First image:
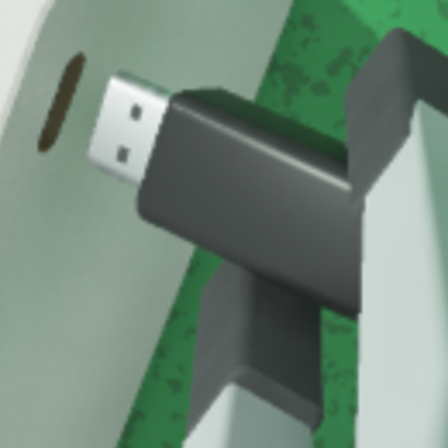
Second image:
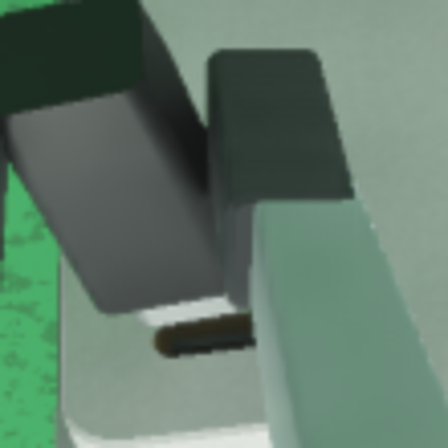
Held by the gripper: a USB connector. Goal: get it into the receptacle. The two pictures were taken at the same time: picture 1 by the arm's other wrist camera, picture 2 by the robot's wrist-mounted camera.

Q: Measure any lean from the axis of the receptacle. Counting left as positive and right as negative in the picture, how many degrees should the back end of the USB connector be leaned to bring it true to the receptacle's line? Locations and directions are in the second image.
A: -4°
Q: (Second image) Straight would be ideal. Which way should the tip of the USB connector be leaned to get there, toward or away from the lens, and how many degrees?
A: Toward the lens, 3°
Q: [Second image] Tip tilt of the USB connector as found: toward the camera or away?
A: As found, the tip is tilted 3° away from the camera.
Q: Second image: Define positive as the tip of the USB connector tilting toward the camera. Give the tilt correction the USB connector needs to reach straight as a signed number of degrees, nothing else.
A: 3
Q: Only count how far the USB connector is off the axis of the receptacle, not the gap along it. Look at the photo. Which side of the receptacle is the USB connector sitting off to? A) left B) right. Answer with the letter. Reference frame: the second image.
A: A
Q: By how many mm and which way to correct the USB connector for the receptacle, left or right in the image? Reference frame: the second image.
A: 0.7 mm right
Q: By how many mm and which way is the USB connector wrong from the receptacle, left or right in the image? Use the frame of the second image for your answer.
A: 0.7 mm left
